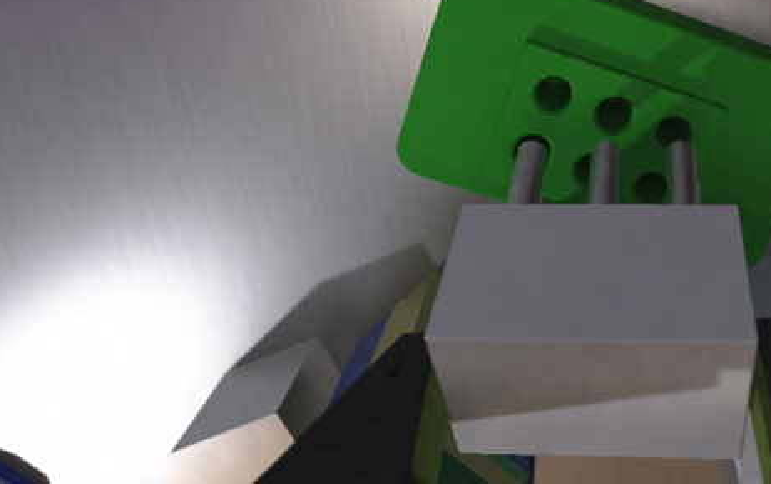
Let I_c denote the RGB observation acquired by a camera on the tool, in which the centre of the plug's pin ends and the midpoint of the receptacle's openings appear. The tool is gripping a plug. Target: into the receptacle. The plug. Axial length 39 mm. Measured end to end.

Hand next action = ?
Tilt the plug's back end 7° right and 18° to the near side, pivoting on its leading end. Twist it 22° clockwise, as seen from its back end. Then slide it straight in.

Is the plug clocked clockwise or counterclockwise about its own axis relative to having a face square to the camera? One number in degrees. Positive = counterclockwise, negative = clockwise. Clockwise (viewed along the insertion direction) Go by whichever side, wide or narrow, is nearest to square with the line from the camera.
5

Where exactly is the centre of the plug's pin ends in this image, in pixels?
[607, 179]

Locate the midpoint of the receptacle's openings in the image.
[603, 143]

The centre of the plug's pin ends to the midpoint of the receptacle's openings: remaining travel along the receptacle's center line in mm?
16 mm

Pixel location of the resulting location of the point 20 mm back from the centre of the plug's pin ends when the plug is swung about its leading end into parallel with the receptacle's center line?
[615, 239]

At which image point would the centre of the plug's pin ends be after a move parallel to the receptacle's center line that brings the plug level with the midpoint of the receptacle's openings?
[603, 143]
